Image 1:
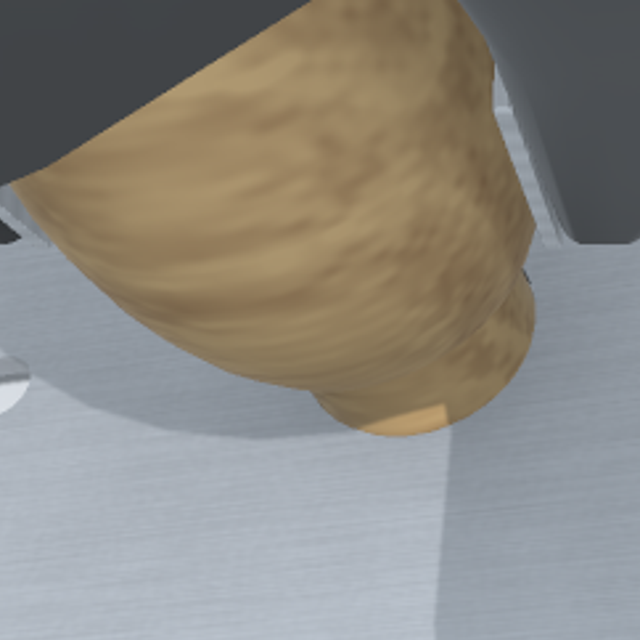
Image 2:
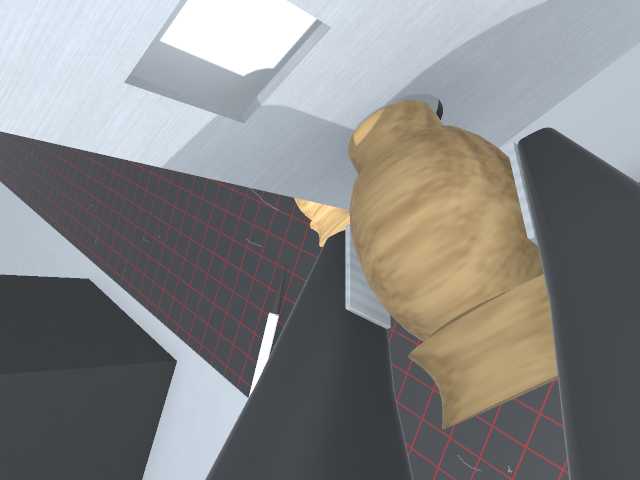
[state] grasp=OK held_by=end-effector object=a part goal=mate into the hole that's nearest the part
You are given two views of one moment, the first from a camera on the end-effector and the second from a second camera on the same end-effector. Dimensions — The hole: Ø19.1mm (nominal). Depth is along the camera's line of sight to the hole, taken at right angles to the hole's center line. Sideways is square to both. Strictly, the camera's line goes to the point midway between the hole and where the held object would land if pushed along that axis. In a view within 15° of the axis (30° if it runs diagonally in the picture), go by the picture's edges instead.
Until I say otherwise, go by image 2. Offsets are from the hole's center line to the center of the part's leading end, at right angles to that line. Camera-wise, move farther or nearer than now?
Farther
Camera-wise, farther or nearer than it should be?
Nearer
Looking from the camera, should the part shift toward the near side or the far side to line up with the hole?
Far side
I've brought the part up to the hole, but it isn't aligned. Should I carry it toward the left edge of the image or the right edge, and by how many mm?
The right edge, 1.6 mm
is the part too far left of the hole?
yes
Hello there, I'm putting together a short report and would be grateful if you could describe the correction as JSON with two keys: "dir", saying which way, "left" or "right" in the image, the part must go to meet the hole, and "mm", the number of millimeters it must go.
{"dir": "right", "mm": 1.6}
